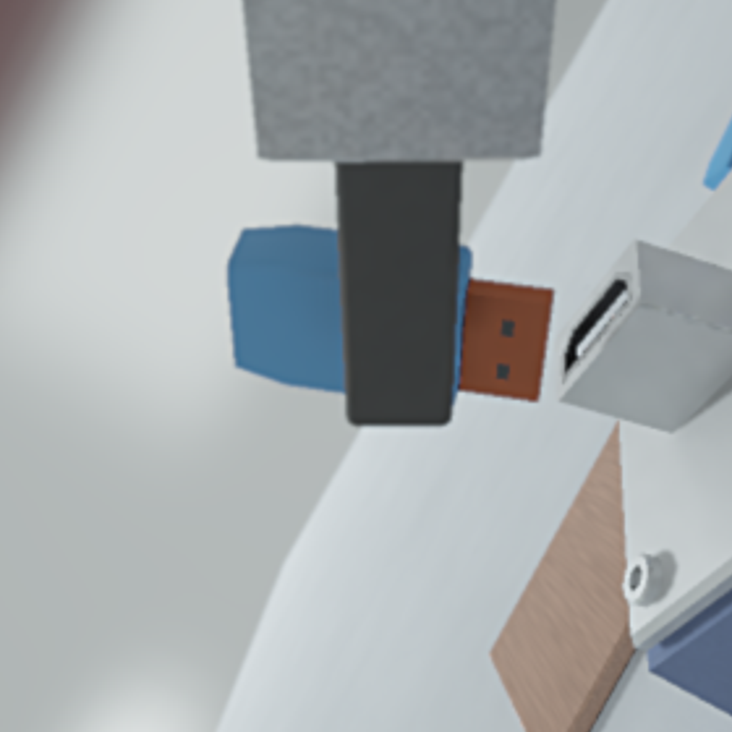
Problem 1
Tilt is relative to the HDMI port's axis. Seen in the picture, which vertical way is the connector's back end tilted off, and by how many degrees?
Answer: Down, 8.9°

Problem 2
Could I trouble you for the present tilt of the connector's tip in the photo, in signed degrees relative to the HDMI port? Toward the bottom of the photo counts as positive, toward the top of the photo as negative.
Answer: -8.9°

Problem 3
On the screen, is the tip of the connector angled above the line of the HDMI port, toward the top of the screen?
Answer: Yes

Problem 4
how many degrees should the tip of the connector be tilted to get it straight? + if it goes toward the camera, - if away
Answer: -20.8°

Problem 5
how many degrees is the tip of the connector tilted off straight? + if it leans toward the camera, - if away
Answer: +20.8°

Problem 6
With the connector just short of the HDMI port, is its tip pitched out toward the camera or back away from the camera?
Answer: Out toward the camera

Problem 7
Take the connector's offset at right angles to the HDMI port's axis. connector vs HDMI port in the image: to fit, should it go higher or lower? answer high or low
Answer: high

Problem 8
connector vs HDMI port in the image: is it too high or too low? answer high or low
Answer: low

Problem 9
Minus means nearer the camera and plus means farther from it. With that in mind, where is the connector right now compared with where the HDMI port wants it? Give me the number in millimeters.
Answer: -2.7 mm

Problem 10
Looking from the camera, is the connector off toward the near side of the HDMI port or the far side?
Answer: Near side
